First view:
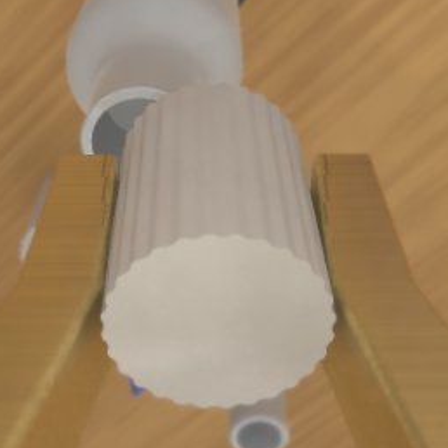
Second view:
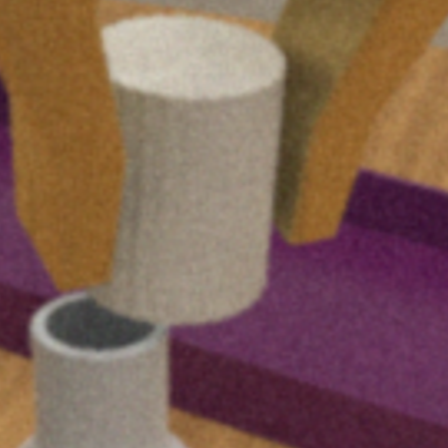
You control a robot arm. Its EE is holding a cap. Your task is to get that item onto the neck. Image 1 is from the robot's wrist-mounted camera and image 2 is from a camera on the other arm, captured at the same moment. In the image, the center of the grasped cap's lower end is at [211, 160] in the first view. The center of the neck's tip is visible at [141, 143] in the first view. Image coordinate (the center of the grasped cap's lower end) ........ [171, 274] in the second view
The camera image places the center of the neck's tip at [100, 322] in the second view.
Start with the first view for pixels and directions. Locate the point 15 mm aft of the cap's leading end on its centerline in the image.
[214, 234]

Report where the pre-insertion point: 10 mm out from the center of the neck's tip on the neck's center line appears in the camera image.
[135, 182]

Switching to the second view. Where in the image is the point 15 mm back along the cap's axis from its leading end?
[178, 166]

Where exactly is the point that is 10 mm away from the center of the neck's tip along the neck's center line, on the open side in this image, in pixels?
[99, 249]

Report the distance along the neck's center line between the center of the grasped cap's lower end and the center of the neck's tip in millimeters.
4.6 mm

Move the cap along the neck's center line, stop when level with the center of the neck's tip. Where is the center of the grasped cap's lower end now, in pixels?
[171, 307]

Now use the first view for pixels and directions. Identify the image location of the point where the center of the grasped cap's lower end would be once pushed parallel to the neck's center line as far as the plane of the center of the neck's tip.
[211, 143]

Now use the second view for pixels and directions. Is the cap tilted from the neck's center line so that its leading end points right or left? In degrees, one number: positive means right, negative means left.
-3

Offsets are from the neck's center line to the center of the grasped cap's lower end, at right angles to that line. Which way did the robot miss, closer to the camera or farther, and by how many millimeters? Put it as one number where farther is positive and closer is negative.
+3.7 mm

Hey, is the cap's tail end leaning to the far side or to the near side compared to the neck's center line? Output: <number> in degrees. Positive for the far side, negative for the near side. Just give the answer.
-3
